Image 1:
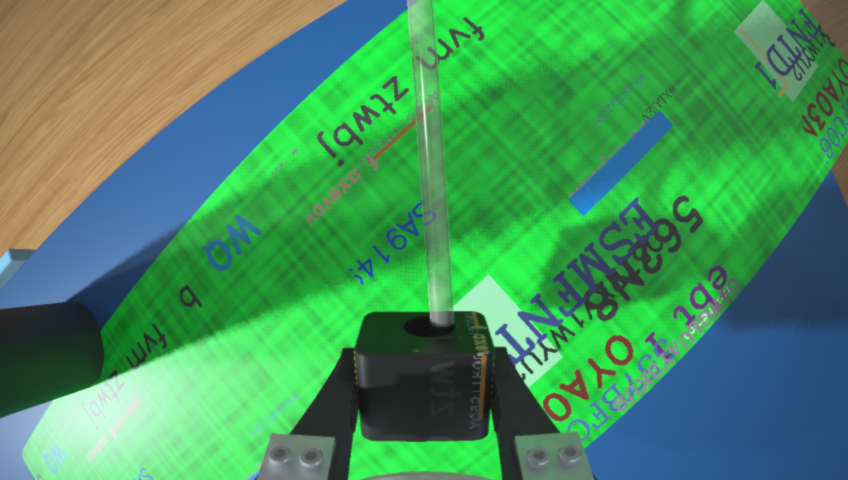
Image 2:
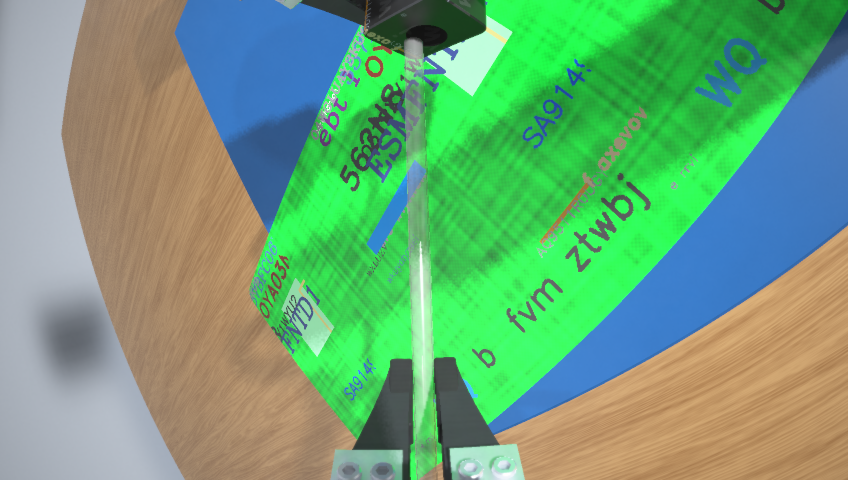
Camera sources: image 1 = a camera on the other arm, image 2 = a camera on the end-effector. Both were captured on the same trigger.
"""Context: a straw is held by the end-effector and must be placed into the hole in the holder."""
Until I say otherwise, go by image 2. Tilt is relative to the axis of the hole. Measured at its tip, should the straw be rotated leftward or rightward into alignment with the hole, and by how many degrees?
Rightward, 3°
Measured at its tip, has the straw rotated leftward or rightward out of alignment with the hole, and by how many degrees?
Leftward, 3°
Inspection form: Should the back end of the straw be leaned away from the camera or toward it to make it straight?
The back end should be leaned 2° away from the camera.
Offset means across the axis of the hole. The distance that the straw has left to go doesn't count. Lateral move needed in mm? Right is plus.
5.1 mm
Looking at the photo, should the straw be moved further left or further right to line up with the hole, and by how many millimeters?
Further right, 5.1 mm
